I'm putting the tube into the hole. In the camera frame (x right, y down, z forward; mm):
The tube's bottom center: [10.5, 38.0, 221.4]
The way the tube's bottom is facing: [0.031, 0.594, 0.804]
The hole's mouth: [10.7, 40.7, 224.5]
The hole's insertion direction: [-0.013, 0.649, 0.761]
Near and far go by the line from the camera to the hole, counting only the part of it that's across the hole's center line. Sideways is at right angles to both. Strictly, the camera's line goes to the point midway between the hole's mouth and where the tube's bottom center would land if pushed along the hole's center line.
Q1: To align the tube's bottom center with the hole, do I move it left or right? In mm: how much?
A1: right, 0.2 mm
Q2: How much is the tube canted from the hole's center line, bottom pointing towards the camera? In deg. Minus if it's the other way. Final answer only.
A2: -4
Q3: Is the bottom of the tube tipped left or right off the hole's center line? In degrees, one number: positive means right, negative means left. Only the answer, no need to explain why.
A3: +2
